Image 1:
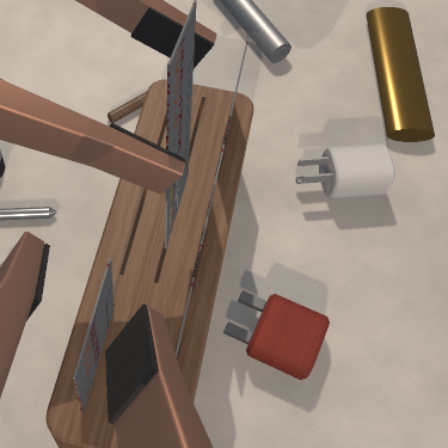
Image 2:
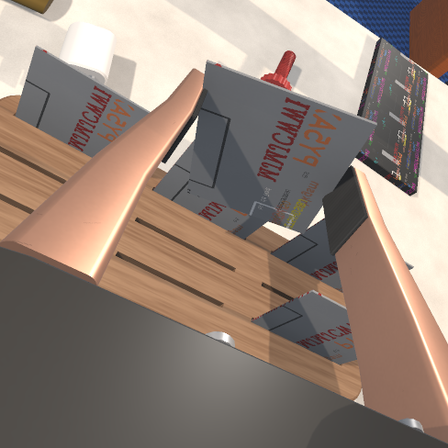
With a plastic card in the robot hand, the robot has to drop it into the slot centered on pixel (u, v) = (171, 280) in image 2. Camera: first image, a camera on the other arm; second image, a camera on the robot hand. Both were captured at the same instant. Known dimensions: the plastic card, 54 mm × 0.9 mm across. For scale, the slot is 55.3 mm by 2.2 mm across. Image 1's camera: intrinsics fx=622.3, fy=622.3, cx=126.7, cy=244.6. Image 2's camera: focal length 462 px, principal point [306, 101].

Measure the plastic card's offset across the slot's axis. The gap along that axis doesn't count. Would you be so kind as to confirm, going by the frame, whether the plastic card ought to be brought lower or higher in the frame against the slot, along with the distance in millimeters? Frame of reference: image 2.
Lower, 19 mm
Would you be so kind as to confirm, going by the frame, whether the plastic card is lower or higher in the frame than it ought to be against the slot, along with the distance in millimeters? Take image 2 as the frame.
Higher, 19 mm
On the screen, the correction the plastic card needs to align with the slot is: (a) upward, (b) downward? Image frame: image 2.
(b) downward
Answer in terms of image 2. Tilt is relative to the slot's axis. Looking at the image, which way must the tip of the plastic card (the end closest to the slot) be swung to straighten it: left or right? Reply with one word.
left
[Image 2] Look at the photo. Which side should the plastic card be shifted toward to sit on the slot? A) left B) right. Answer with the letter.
A
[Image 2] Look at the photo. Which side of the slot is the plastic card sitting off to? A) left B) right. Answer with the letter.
B
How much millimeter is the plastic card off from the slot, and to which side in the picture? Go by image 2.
14 mm to the right
